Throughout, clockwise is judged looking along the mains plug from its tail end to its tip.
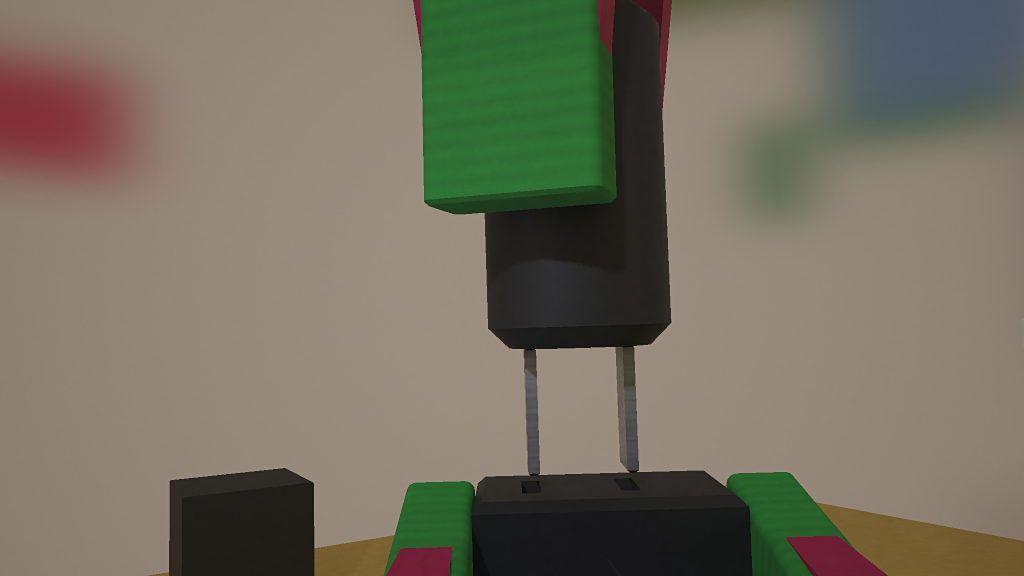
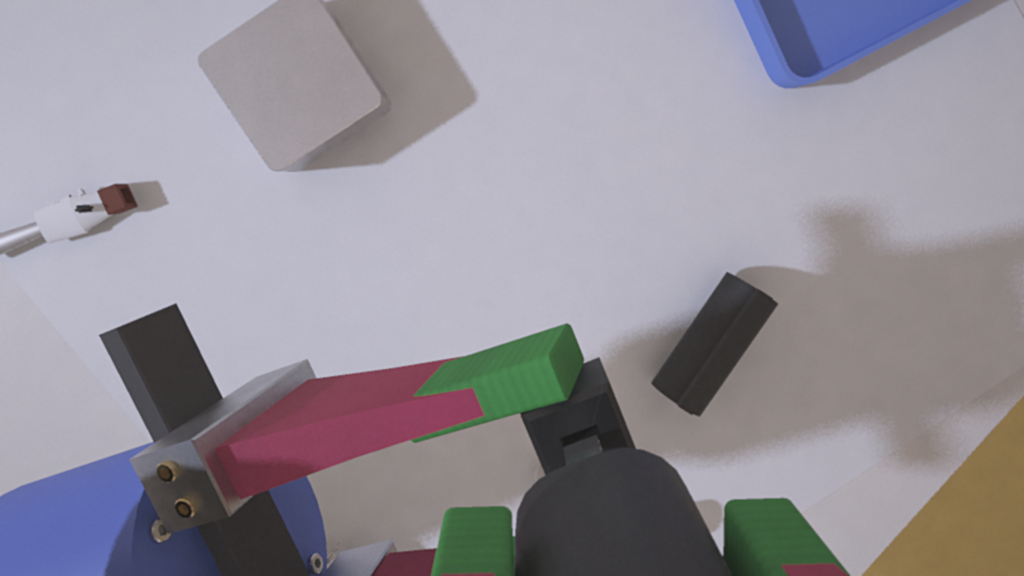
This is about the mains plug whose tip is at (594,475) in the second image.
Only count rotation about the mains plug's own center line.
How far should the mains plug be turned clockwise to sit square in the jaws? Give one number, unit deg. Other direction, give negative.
20
